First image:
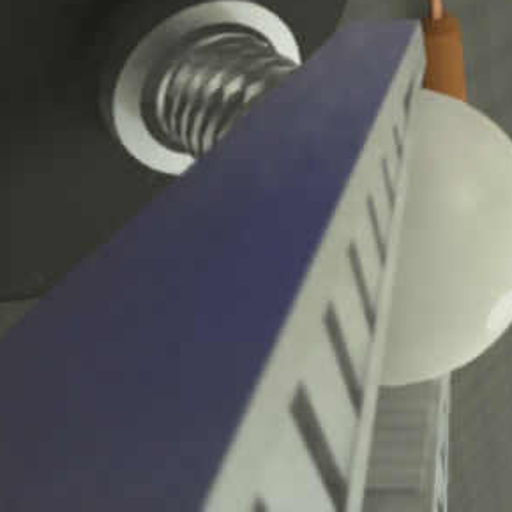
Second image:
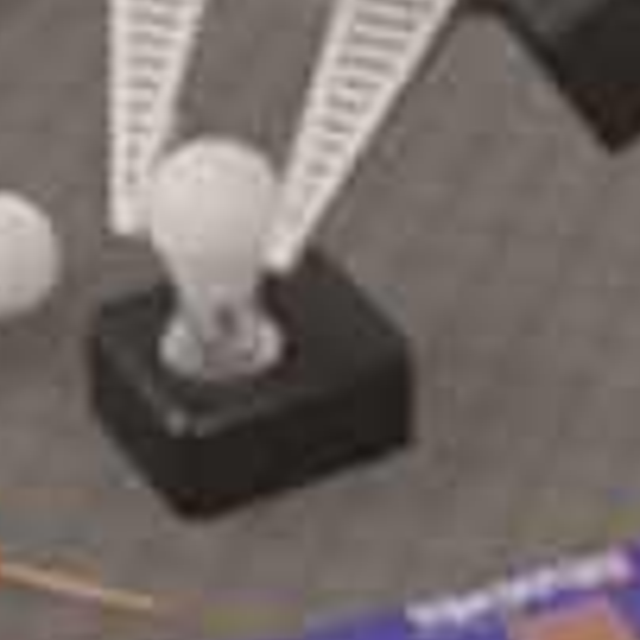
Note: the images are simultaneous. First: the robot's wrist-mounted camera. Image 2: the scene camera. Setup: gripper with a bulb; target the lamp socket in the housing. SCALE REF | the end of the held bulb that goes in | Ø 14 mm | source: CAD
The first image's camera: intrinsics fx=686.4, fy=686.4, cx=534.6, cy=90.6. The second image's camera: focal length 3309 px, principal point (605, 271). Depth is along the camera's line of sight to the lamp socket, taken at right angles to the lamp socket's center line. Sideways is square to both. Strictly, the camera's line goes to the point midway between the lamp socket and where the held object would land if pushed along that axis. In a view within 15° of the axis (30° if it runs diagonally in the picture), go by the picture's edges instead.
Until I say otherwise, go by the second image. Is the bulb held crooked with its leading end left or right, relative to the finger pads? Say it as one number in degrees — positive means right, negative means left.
0

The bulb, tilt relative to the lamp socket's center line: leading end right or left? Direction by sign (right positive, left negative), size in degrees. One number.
0

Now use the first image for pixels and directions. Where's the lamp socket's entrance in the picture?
(216, 90)

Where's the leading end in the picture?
(219, 89)

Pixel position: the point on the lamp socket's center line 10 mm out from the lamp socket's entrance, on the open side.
(268, 131)

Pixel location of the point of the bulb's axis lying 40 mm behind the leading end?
(489, 301)

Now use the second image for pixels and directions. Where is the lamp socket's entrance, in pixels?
(221, 342)

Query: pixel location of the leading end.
(220, 342)

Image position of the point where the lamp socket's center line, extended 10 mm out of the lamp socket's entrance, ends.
(219, 298)

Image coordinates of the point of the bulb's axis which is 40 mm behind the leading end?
(213, 160)

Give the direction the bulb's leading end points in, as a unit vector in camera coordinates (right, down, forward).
[-0.04, 0.81, 0.59]

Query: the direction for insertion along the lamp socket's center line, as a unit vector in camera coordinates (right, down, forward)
[-0.04, 0.81, 0.58]

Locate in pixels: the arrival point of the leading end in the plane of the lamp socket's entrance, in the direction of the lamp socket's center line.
(220, 343)

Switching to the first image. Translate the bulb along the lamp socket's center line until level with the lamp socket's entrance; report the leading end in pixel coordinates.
(218, 89)
